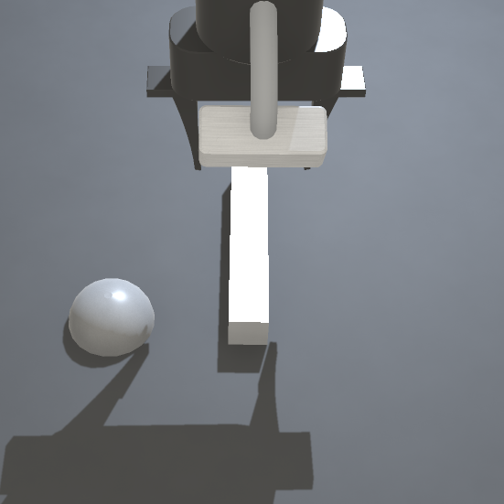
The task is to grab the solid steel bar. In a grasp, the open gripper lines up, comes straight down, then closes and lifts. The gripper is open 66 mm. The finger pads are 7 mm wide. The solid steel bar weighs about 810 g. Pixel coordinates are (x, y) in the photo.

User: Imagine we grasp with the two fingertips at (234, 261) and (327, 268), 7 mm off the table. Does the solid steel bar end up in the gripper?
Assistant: No.
